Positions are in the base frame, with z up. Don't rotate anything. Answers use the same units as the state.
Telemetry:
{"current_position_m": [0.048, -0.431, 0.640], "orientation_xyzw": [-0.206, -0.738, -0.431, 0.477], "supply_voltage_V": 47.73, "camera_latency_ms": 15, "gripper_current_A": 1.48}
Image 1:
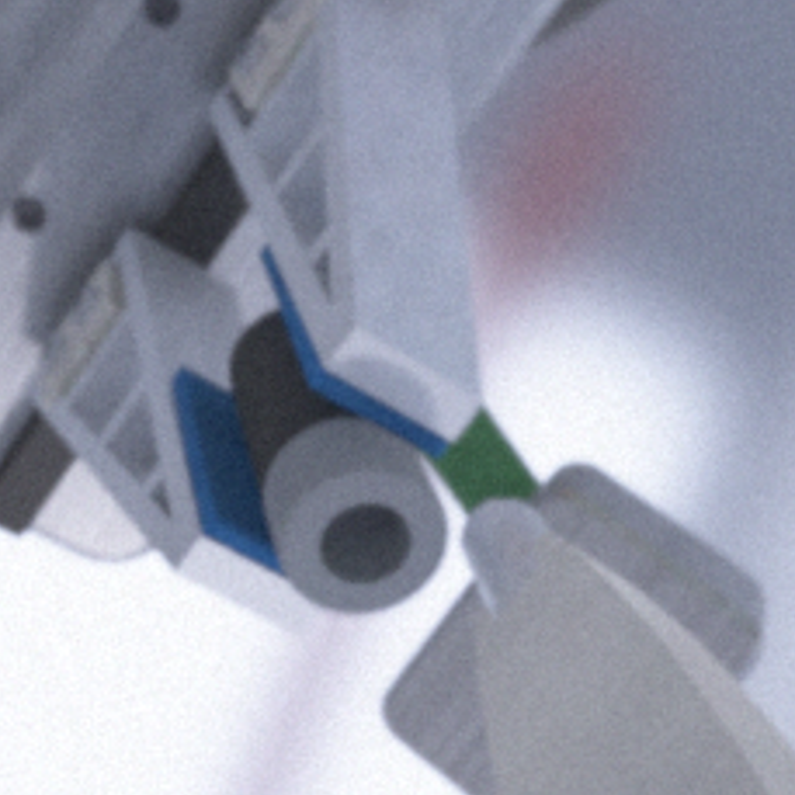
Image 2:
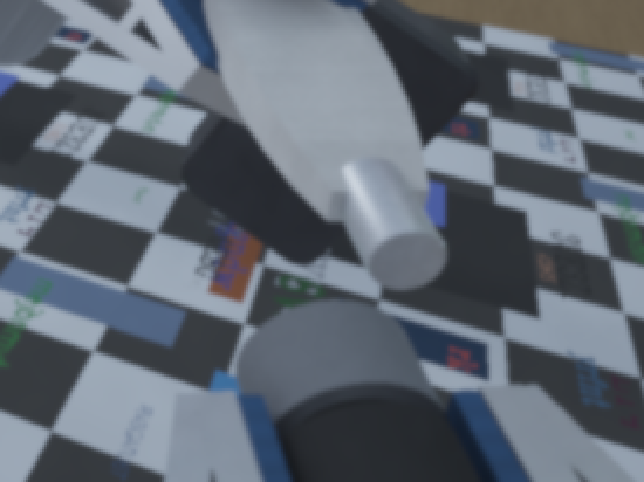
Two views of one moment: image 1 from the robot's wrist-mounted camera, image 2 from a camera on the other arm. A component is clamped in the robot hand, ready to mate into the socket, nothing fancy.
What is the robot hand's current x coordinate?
0.048 m
